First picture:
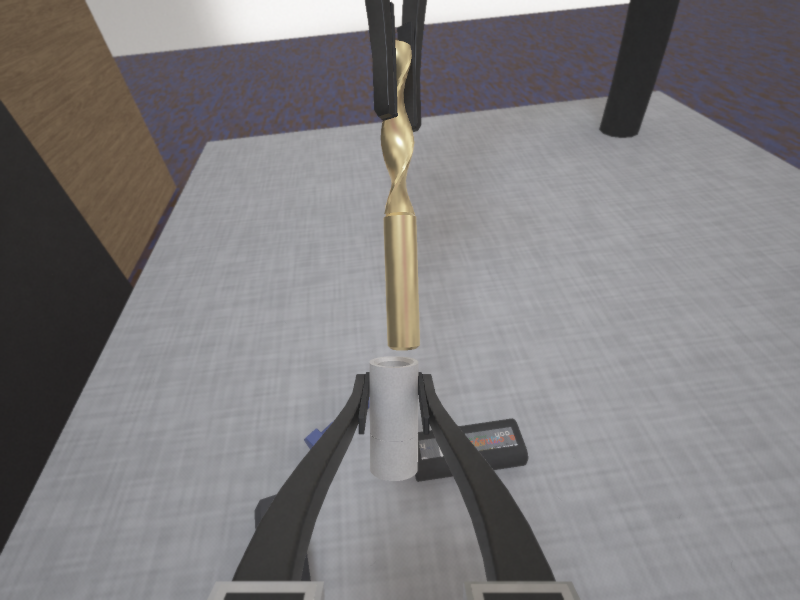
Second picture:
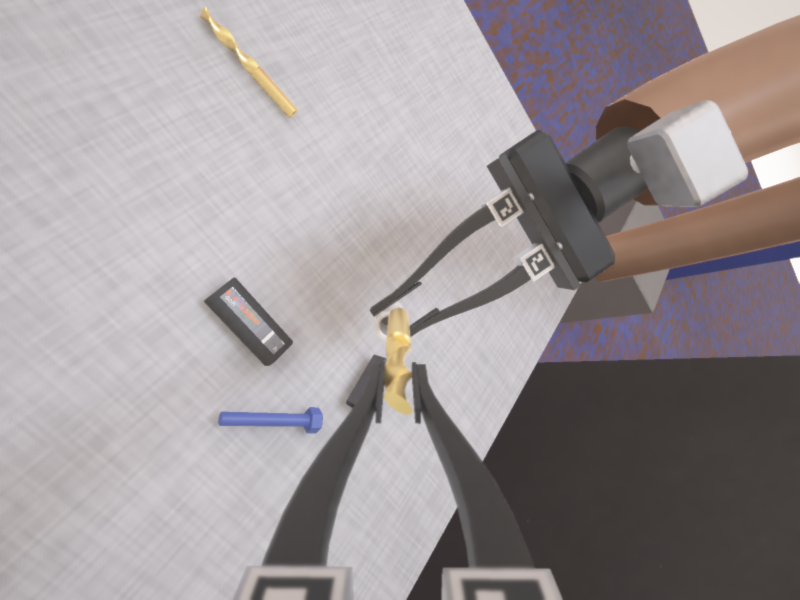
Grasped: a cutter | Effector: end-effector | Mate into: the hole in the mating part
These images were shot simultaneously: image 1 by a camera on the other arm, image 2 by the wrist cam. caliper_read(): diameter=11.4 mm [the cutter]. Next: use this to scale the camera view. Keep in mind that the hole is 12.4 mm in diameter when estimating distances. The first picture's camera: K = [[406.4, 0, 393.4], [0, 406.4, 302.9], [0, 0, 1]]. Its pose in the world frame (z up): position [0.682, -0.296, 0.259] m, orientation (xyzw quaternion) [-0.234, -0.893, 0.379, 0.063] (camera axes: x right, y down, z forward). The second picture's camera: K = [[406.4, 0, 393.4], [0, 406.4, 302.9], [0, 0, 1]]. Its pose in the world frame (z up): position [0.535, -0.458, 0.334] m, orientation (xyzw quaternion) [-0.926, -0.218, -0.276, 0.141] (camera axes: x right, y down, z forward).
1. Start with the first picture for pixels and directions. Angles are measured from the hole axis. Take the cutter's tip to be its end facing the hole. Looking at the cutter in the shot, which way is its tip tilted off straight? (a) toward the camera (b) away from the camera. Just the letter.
a
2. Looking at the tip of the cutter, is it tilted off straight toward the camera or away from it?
Toward
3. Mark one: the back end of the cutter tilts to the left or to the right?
left
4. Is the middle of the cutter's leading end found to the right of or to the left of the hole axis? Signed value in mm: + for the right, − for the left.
3.6
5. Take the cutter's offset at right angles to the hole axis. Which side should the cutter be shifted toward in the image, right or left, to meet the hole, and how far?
Left, 3.6 mm
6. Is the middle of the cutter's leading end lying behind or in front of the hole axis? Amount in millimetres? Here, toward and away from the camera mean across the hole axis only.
in front, 8.2 mm
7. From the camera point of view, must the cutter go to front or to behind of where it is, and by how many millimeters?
To behind, 8.2 mm
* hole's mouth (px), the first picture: (393, 361)
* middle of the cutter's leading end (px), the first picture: (403, 348)
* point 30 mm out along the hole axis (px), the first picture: (393, 280)
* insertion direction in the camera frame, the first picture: [0.00, 1.00, 0.10]
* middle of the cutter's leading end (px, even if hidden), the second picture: (398, 316)
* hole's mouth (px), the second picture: (389, 326)
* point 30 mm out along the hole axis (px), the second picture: (389, 341)
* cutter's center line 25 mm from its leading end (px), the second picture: (398, 330)
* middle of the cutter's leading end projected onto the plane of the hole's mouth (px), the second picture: (398, 314)
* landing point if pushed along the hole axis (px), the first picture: (403, 367)
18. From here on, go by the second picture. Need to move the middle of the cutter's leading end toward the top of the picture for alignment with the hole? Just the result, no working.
no
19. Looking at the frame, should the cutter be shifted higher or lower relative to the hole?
Lower
